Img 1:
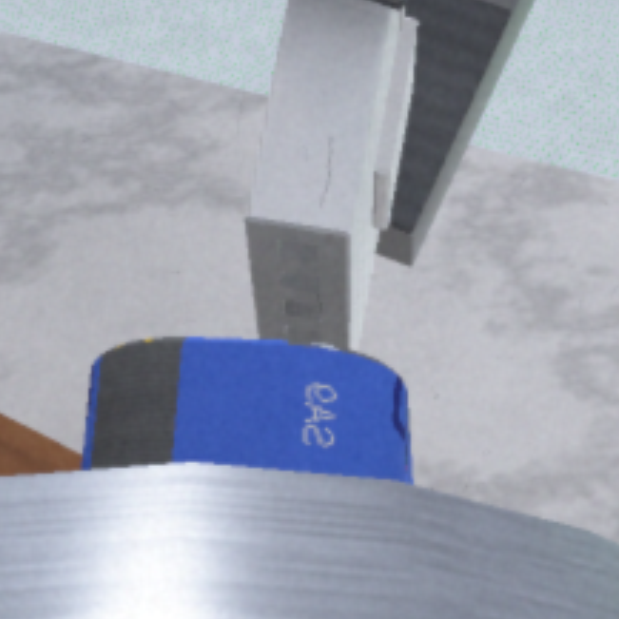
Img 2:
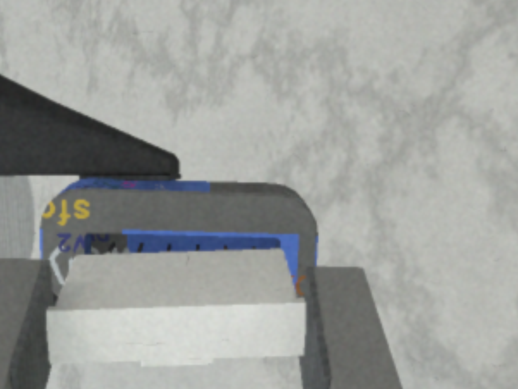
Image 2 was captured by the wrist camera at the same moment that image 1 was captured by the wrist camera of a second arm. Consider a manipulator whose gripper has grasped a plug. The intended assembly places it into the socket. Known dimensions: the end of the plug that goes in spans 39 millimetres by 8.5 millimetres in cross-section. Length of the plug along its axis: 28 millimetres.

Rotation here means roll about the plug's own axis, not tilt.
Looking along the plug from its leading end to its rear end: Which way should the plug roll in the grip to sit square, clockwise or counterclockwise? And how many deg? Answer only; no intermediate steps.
3.2° counterclockwise
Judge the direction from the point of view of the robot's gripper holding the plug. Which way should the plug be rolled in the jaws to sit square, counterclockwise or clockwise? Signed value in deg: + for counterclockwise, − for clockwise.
-3.2
